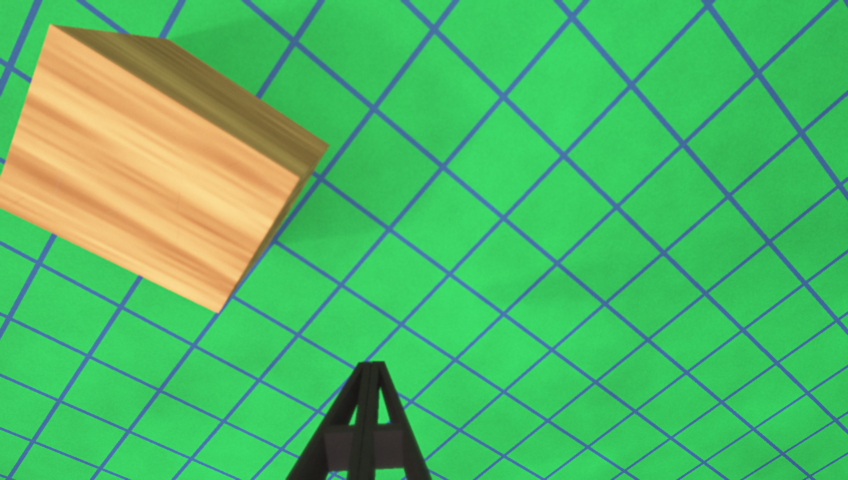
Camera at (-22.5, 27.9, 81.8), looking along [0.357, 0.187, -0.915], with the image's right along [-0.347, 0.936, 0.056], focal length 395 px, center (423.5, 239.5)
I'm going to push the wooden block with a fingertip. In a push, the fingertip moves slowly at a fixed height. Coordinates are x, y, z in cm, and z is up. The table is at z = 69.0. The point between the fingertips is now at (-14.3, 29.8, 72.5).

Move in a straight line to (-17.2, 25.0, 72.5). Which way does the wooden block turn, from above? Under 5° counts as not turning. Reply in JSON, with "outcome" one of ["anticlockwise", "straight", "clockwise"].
{"outcome": "straight"}
